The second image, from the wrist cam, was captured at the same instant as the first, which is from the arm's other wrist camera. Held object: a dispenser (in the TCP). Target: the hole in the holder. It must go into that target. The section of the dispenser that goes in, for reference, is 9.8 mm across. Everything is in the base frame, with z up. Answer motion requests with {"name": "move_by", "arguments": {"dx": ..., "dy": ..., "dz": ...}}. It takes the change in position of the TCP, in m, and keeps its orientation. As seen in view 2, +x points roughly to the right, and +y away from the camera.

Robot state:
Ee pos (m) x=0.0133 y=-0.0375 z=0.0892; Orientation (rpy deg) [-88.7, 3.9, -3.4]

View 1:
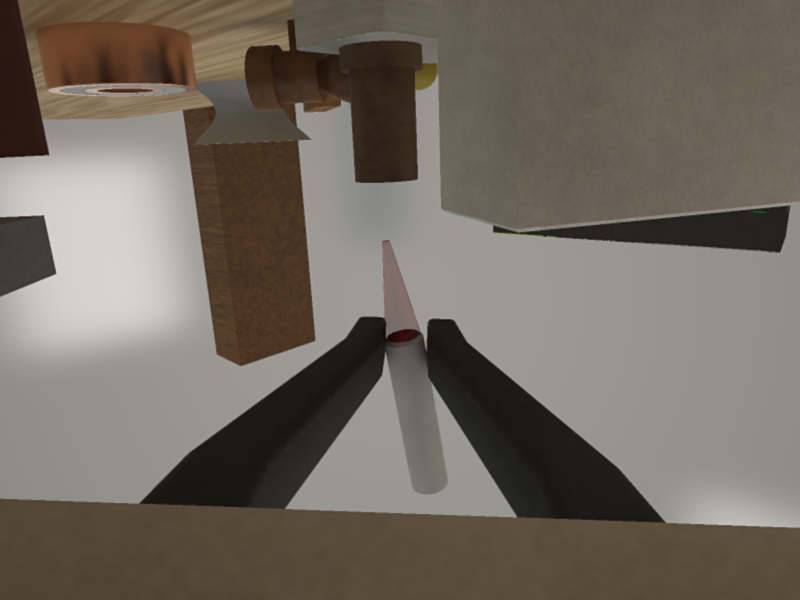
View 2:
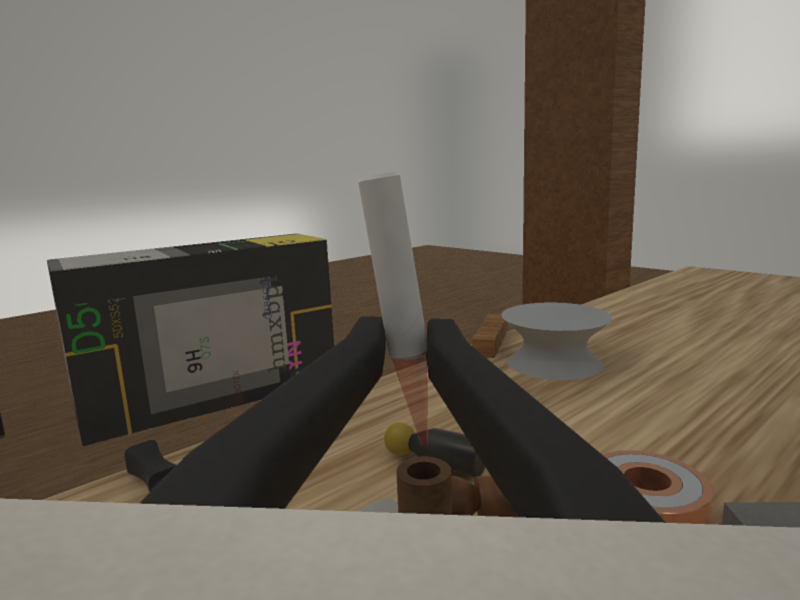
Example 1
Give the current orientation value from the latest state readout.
[-88.7, 3.9, -3.4]
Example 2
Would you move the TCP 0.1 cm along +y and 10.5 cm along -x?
{"name": "move_by", "arguments": {"dx": -0.1050, "dy": 0.0010, "dz": 0.0000}}
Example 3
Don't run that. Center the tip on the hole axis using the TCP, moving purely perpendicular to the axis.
{"name": "move_by", "arguments": {"dx": 0.0002, "dy": 0.0107, "dz": 0.0000}}
